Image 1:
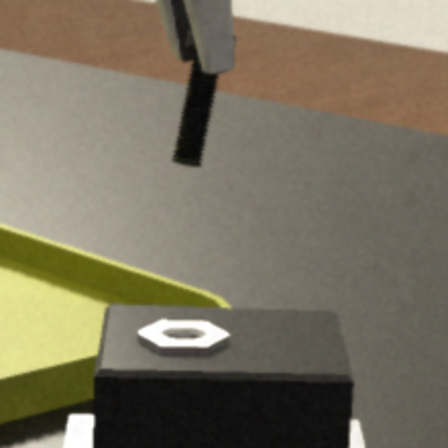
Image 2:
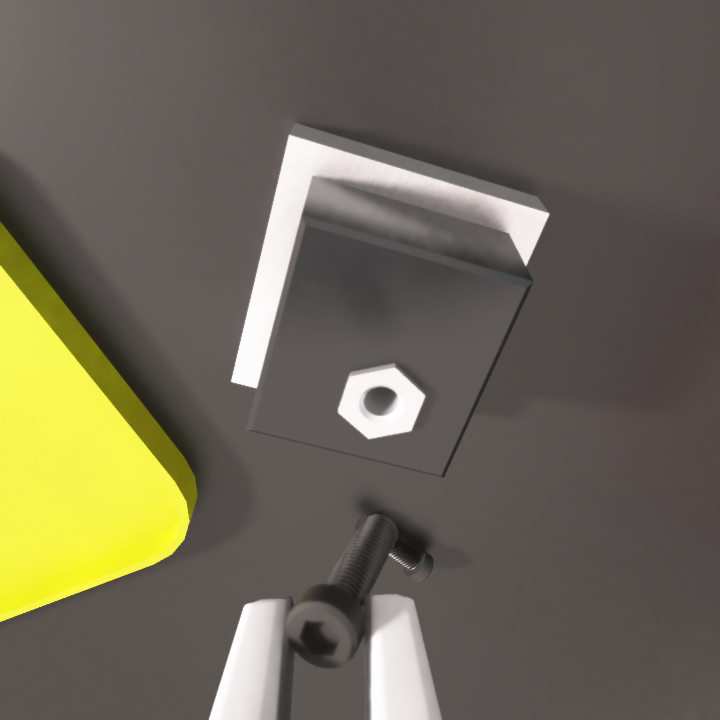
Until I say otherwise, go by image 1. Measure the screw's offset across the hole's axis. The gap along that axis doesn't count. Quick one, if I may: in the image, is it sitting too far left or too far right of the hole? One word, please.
left
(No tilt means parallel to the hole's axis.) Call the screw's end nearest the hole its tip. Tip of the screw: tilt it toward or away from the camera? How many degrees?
Away, 20°
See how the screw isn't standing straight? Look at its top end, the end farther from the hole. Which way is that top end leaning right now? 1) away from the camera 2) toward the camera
1
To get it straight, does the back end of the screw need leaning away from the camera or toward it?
Toward the camera
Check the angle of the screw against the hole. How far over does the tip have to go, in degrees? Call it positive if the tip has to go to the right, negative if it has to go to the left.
+8°
